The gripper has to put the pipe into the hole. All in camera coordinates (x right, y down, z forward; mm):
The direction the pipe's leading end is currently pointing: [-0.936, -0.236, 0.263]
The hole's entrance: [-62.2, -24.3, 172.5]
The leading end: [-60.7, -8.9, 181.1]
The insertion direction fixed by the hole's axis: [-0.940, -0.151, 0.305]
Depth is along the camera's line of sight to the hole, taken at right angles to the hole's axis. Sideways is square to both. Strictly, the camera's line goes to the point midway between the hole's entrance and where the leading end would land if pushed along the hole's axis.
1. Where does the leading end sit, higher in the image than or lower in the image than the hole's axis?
Lower

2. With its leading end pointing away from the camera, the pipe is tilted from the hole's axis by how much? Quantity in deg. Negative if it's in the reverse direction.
-2

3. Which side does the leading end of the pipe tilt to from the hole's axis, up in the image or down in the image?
Up

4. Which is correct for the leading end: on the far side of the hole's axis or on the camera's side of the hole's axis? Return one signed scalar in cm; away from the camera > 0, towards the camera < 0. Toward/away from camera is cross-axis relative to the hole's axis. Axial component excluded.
+0.87
